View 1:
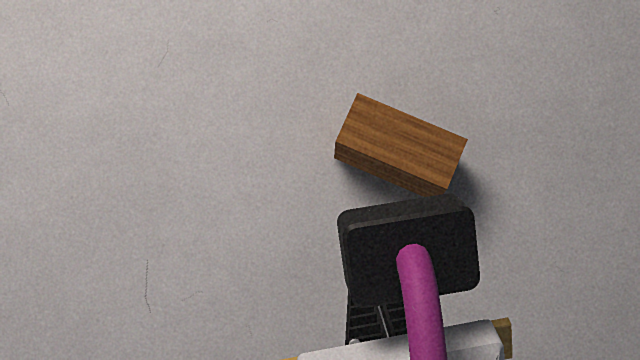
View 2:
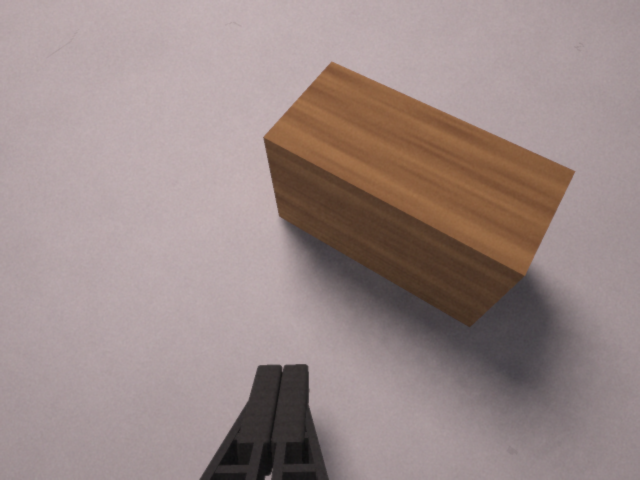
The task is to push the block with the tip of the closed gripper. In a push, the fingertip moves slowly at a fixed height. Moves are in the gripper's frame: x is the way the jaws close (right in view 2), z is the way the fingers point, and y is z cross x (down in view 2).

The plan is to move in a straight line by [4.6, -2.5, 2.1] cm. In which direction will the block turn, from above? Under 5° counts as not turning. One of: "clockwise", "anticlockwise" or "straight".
anticlockwise
